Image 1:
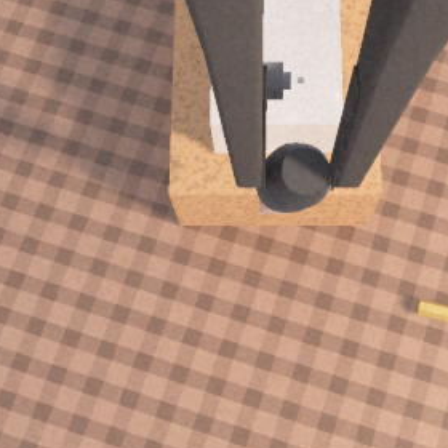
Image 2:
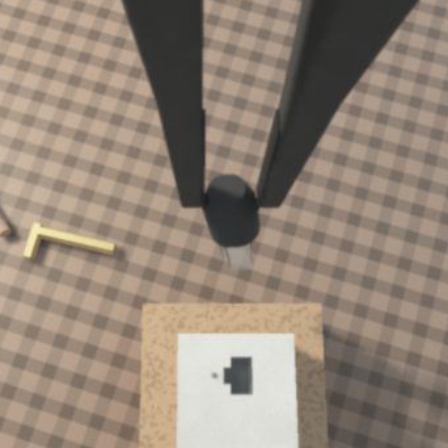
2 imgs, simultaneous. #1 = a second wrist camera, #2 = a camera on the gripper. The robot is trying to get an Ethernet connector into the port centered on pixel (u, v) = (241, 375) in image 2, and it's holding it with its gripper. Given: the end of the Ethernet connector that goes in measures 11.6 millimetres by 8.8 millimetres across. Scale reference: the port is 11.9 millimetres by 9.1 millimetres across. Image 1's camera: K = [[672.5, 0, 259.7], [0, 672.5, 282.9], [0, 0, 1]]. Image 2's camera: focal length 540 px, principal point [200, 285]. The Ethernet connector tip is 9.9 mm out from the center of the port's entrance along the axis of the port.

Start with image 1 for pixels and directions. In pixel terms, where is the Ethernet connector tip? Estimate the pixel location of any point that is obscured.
[272, 190]

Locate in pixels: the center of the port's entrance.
[270, 80]

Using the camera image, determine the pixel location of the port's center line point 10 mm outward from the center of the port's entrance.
[271, 61]

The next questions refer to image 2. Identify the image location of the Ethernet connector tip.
[241, 253]

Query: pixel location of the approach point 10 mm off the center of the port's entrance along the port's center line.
[244, 373]

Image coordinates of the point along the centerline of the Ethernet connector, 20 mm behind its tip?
[232, 217]

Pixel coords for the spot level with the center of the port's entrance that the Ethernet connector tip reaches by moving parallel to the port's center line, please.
[238, 262]

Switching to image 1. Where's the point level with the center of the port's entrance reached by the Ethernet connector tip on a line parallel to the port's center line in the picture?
[272, 204]

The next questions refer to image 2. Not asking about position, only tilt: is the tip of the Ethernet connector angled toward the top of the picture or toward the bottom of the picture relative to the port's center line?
Down

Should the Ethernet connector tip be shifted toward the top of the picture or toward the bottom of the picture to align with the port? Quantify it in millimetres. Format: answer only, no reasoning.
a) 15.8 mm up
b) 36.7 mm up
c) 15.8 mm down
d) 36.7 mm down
d

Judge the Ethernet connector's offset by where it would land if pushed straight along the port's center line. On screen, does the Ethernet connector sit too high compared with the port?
Yes
